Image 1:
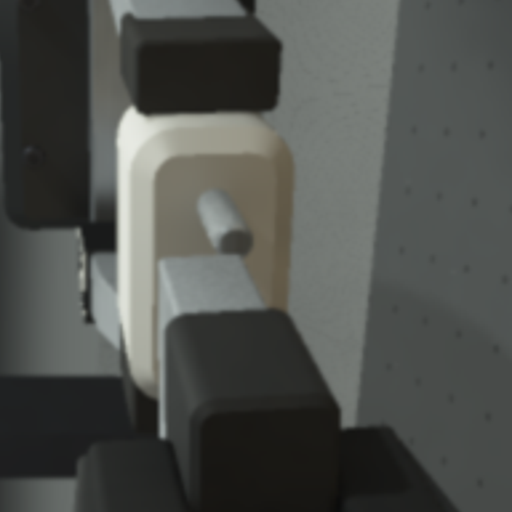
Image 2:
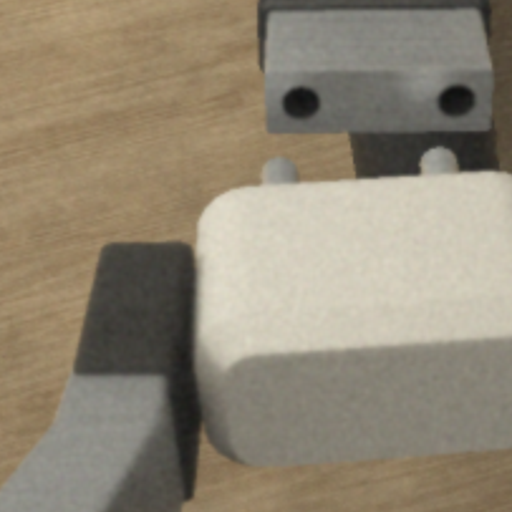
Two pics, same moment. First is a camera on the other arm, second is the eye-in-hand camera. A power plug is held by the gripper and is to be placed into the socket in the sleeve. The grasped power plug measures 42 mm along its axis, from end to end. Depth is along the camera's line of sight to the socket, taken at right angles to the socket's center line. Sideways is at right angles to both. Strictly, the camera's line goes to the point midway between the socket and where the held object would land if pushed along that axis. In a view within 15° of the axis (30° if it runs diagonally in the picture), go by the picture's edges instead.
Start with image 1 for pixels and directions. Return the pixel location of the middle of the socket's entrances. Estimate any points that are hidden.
(199,374)
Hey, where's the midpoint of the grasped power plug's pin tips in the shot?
(232,323)
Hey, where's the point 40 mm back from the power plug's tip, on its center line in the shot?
(188,219)
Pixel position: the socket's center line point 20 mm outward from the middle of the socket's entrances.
(175,300)
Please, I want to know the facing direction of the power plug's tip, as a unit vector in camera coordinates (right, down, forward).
[0.01, 0.35, -0.94]
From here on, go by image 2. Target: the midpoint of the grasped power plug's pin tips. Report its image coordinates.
(359,165)
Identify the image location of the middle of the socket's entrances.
(378,101)
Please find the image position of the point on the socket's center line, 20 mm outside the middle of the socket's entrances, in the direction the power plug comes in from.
(385,192)
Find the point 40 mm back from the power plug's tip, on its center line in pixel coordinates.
(389,391)
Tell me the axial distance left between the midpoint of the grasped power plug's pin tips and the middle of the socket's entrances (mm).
7 mm
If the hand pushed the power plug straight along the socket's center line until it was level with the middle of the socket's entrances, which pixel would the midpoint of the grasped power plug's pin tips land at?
(357,134)
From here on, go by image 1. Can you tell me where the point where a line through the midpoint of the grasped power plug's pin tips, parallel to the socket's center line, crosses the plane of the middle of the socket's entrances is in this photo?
(243,350)
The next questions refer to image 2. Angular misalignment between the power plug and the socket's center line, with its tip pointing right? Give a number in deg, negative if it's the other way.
-3
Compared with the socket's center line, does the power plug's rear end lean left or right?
Right
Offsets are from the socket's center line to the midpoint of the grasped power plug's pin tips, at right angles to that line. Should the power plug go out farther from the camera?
No
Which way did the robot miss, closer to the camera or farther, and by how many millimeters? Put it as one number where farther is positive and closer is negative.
+5 mm
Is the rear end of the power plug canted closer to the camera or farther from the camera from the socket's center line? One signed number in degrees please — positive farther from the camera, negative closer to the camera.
1
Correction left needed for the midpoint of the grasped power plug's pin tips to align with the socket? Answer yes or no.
No
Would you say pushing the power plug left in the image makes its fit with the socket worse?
Yes
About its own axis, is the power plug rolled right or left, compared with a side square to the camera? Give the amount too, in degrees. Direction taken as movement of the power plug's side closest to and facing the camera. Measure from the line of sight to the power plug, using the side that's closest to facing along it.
Right, 5 degrees
